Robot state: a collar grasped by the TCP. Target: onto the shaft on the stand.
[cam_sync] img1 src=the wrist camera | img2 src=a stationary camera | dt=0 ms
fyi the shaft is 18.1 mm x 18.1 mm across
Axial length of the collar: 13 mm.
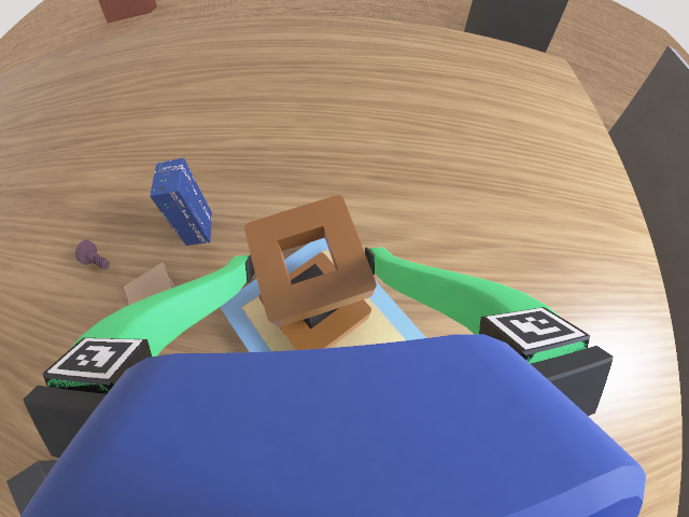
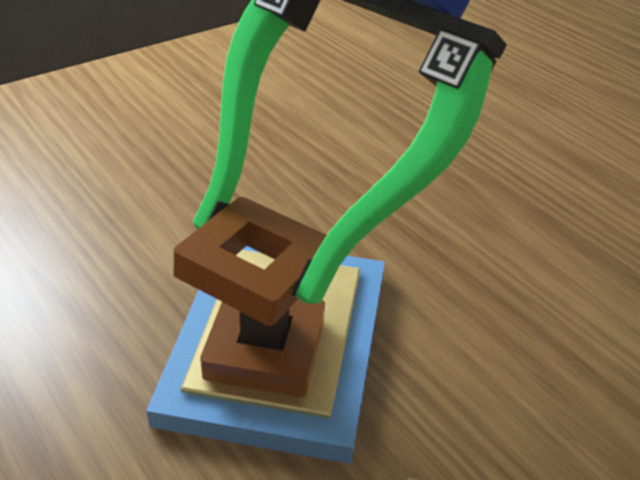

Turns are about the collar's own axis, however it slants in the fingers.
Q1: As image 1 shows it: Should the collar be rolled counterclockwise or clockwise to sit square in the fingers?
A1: Clockwise
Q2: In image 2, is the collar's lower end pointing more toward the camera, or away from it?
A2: Away
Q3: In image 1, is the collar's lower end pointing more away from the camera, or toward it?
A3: Away
